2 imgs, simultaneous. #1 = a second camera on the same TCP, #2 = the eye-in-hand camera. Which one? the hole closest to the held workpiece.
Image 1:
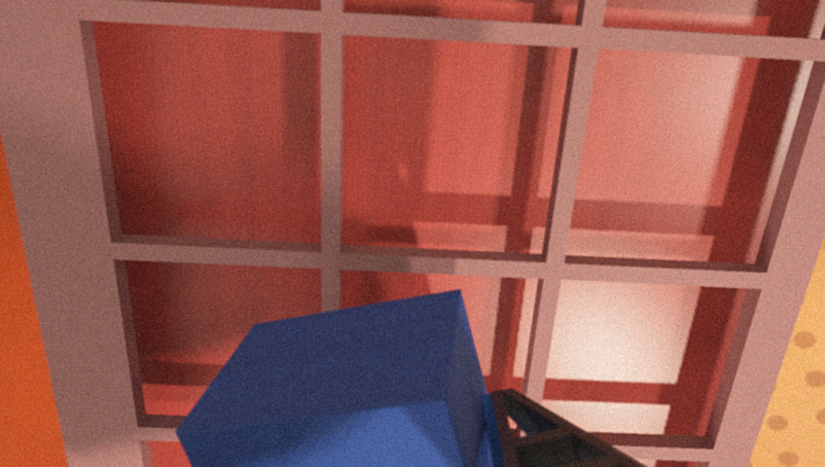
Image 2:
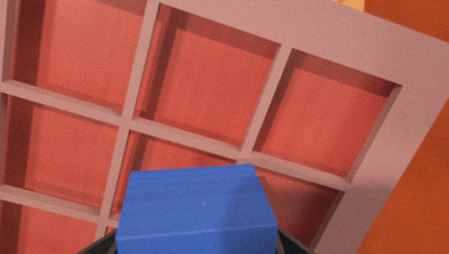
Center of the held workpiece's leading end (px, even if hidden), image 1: (383, 395)
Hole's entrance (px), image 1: (435, 361)
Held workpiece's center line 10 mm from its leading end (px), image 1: (372, 433)
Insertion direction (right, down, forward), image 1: [-0.01, -0.37, 0.93]
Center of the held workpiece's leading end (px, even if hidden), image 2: (194, 215)
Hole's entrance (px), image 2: (170, 190)
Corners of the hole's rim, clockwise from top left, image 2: (129, 129), (237, 160), (205, 243), (108, 218)
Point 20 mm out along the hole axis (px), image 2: (160, 227)
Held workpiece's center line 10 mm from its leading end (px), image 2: (196, 236)
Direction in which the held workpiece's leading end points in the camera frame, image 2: [-0.14, -0.40, 0.91]
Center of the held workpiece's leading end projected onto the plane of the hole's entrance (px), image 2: (197, 196)
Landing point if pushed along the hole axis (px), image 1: (385, 361)
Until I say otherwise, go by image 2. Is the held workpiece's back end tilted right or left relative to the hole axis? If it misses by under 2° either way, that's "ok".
Right
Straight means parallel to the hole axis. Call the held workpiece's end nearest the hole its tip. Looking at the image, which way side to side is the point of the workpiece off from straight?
Left
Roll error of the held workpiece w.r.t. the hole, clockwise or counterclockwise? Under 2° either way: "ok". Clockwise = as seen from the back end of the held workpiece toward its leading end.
Counterclockwise
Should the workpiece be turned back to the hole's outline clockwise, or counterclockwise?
clockwise
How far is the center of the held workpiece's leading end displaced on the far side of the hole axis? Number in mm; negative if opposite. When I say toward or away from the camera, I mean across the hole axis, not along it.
0.5
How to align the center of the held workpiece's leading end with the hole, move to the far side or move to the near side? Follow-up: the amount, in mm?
0.5 mm to the near side
